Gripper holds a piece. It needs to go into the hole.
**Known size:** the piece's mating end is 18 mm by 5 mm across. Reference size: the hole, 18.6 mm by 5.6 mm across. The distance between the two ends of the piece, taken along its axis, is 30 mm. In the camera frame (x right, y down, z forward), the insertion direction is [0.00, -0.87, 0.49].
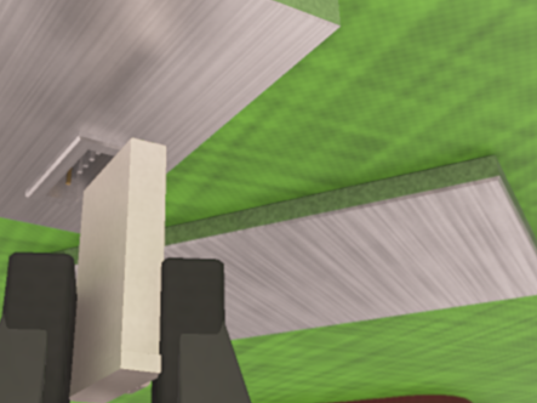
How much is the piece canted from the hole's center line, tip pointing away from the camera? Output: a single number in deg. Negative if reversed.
0

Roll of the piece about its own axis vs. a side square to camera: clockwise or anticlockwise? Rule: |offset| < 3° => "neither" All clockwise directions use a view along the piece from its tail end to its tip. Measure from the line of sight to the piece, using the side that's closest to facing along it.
Clockwise

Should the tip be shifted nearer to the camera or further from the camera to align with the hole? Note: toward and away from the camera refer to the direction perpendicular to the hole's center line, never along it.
Further

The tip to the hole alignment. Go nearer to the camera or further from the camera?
Further

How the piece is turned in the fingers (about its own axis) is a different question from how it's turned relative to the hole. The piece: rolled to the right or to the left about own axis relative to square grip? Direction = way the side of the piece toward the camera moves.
Right

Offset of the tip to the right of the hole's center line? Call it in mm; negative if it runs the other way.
+6.0
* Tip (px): (122, 168)
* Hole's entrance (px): (81, 177)
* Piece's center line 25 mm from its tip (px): (113, 347)
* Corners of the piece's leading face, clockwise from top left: (131, 136), (166, 144), (115, 195), (83, 189)
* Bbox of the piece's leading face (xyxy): [83, 136, 166, 195]
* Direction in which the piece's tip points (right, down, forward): [0.00, -0.87, 0.49]
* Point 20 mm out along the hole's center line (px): (72, 298)
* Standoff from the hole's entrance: 6.2 mm
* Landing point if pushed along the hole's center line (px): (124, 129)
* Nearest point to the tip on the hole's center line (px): (79, 213)
